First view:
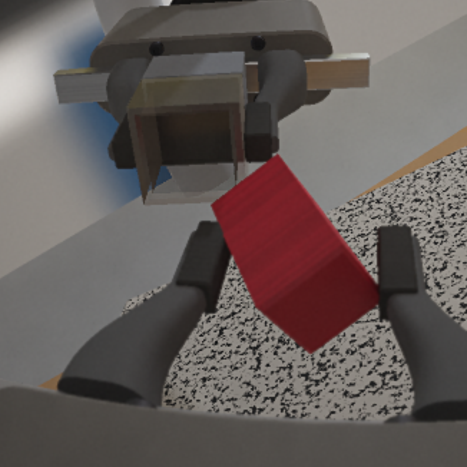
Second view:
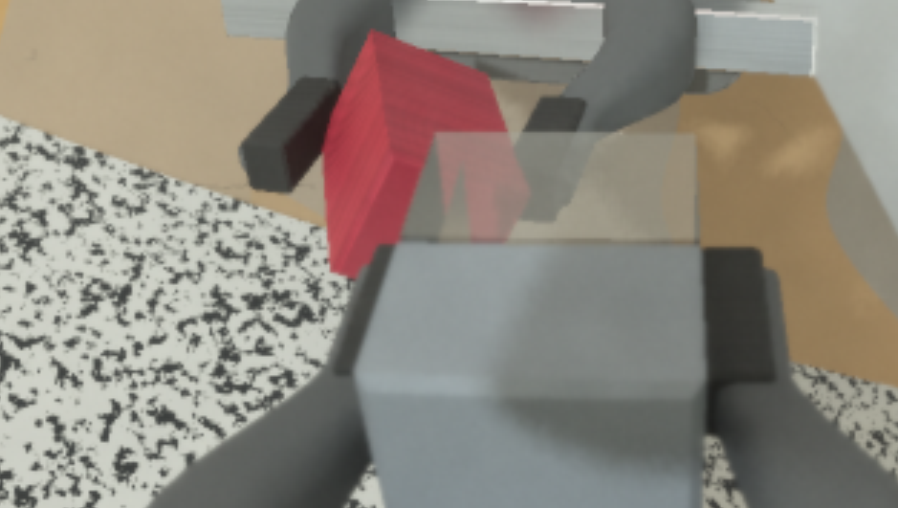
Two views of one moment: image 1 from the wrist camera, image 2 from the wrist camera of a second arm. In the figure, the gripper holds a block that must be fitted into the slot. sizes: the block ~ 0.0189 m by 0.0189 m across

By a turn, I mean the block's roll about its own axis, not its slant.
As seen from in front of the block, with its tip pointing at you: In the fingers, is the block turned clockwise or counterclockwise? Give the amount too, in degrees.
Clockwise, 30°

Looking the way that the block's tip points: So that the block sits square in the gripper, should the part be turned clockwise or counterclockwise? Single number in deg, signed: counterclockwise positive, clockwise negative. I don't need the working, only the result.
-30
